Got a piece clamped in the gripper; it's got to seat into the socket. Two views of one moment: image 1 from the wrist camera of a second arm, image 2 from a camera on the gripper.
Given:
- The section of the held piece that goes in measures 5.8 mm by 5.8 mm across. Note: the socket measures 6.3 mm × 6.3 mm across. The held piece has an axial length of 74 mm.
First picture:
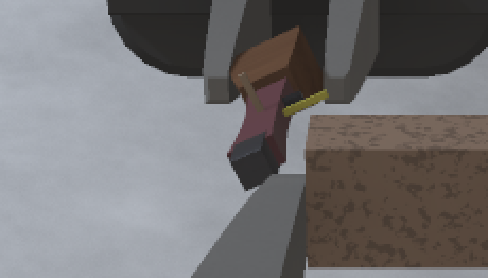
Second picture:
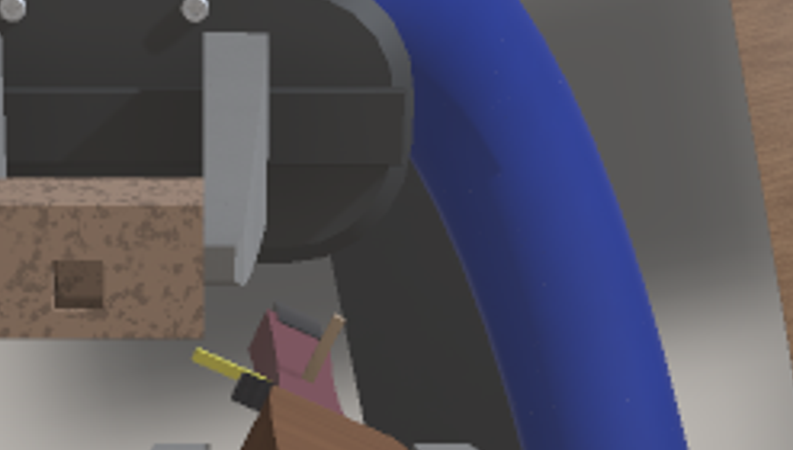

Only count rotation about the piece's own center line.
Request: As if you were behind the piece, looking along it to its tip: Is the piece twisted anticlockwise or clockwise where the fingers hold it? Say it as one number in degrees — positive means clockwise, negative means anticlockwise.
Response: 25
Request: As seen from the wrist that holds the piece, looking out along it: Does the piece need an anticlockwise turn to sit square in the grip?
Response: yes
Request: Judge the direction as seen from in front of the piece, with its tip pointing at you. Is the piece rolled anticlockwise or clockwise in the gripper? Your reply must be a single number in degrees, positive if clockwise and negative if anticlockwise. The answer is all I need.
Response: -25
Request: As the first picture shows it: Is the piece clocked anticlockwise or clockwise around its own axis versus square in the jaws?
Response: anticlockwise
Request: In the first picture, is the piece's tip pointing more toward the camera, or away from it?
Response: toward
